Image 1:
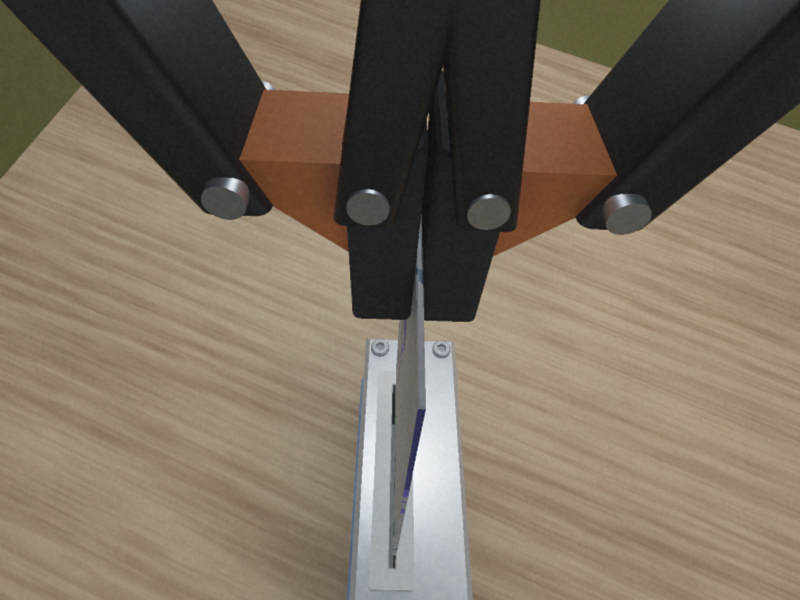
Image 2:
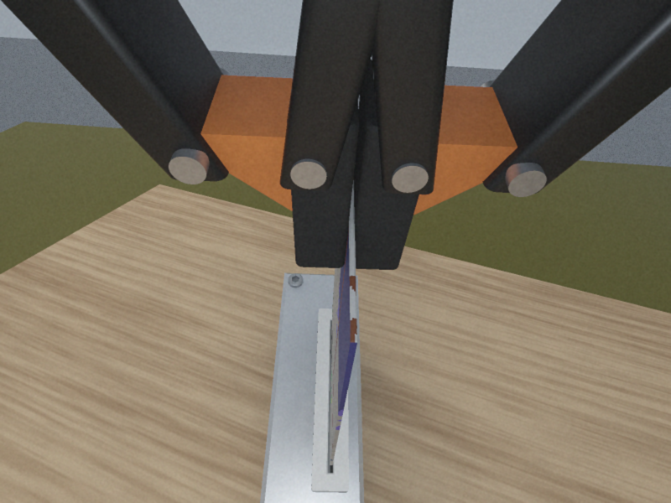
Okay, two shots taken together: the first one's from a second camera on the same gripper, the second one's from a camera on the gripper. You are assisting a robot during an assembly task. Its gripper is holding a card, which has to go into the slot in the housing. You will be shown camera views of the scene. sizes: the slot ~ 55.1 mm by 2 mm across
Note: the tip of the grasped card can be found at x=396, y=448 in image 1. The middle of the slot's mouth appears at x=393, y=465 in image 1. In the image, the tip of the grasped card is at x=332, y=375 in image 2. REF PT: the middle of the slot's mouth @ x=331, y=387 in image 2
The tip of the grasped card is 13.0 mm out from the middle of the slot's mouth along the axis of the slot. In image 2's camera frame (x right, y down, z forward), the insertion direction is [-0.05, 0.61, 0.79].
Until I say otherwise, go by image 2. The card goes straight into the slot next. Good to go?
Yes. It's lined up and straight, so push it straight in.
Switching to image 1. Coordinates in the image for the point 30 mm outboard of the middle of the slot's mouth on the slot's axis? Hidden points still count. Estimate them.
x=397, y=426
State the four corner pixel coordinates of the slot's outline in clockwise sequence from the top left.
x=392, y=384, x=398, y=385, x=395, y=566, x=388, y=566
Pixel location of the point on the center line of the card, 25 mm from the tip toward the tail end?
x=400, y=411
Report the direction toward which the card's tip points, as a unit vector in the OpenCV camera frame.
[-0.04, 0.61, 0.79]
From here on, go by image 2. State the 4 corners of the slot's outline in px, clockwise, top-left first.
x=330, y=320, x=335, y=320, x=333, y=471, x=327, y=471
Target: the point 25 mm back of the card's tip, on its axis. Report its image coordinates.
x=335, y=344
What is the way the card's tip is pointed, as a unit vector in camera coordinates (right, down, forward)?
[-0.04, 0.61, 0.79]
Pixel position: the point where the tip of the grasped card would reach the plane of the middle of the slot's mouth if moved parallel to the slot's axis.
x=330, y=388
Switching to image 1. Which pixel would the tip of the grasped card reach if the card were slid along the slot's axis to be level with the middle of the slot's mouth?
x=394, y=464
